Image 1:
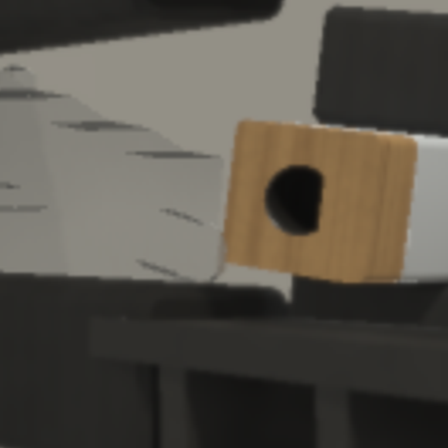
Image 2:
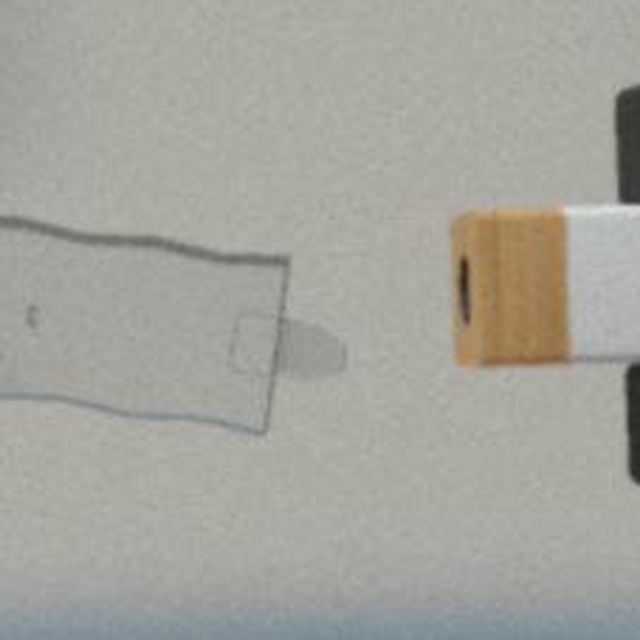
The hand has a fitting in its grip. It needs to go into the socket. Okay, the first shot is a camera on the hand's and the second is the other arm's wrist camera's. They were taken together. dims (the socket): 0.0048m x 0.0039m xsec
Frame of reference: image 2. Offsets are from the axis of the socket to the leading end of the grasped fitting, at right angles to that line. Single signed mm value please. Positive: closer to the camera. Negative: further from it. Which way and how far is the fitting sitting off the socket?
-1.0
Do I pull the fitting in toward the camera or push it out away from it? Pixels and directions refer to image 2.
Pull it in toward the camera, 1.0 mm.
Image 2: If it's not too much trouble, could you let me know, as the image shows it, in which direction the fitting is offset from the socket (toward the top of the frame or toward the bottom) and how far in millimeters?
Toward the bottom of the frame, 4.3 mm
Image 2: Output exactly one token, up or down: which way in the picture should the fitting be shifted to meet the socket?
up
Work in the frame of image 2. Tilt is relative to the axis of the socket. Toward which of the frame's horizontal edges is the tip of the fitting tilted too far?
Toward the bottom edge
